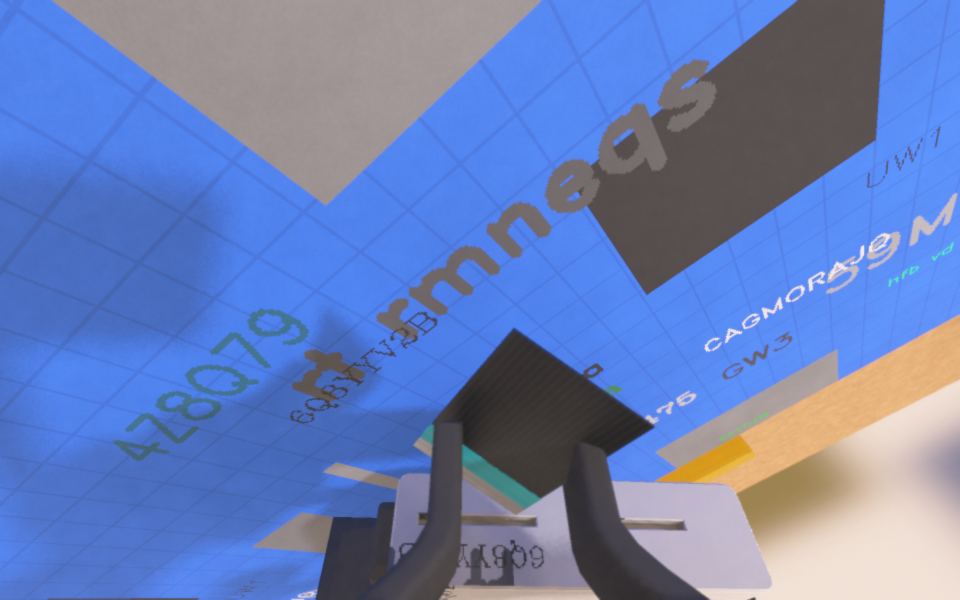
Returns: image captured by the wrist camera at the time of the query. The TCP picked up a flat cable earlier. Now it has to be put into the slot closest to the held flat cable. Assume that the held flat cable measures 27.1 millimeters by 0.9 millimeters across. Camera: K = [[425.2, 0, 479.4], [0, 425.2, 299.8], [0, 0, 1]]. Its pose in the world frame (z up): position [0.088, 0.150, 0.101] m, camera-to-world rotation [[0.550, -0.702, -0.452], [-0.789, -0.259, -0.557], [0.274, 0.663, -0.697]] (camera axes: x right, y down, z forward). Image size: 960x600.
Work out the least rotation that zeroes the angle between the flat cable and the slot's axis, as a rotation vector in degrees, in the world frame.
[-3, 4, 21]
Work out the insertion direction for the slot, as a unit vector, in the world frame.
[-0.87, -0.49, -0.06]
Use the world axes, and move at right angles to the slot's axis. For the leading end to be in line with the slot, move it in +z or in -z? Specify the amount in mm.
+z, 4 mm
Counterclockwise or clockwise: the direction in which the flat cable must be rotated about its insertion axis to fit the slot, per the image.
counterclockwise
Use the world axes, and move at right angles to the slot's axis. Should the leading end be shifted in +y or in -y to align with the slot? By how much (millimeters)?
-y, 3 mm
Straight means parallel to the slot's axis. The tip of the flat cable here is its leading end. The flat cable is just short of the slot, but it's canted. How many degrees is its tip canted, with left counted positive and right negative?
+20°
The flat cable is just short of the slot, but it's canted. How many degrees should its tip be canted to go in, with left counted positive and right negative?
-20°
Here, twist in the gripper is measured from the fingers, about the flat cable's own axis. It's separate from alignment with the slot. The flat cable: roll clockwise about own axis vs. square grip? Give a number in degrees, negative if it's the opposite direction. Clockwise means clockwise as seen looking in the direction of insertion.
23
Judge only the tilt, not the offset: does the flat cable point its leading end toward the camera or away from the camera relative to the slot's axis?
Toward
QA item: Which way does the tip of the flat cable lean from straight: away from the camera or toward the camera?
The tip leans 6° toward the camera.
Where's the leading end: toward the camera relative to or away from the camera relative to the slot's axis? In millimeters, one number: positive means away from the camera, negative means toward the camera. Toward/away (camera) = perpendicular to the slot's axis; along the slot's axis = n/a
2
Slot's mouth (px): [478, 520]
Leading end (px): [465, 478]
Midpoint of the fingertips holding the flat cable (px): [512, 436]
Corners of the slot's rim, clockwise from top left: [418, 513], [535, 516], [536, 526], [418, 523]
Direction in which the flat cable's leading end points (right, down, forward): [-0.46, 0.63, 0.62]
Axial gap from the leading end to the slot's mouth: 16 mm
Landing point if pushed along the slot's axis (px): [459, 504]
